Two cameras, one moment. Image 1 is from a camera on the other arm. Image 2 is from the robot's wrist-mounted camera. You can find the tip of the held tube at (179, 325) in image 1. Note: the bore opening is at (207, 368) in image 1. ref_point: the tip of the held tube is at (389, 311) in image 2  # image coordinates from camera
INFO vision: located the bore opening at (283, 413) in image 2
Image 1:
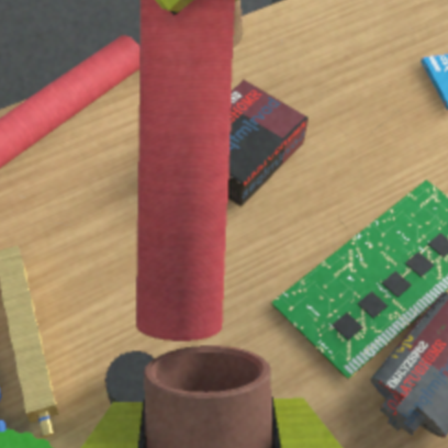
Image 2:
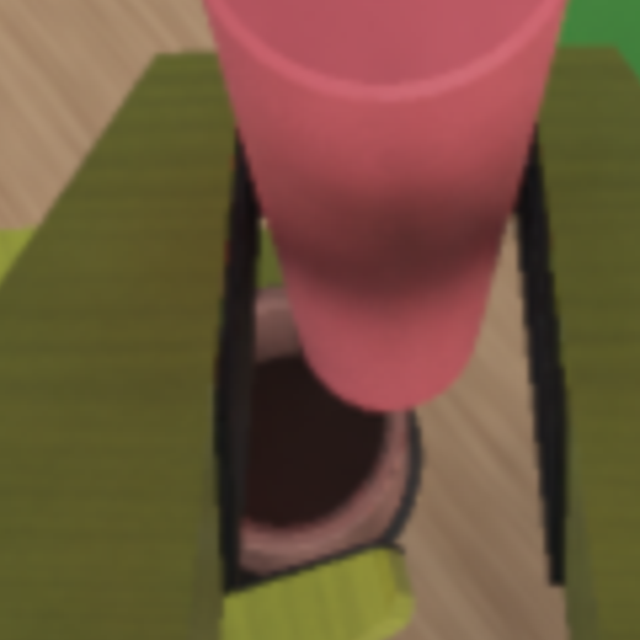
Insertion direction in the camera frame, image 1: [0.02, 0.98, 0.17]

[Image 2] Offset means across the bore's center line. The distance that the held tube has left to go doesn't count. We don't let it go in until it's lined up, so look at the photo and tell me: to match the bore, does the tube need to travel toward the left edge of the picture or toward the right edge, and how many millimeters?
Toward the left edge, 10.0 mm
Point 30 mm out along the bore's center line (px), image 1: (203, 211)
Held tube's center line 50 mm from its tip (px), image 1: (185, 75)
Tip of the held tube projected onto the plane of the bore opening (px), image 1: (179, 345)

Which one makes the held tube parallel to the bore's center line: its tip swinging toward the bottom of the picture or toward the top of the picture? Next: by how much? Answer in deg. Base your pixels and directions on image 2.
Down, 3°

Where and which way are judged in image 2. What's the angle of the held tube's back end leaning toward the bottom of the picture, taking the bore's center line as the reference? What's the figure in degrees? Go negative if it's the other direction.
+3
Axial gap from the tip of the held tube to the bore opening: 4.3 mm
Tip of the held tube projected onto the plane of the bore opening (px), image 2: (389, 320)
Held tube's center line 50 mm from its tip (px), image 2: (387, 218)
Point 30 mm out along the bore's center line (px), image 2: (267, 356)

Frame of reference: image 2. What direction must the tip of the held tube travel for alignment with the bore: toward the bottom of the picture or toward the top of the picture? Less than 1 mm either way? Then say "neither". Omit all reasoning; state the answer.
Down
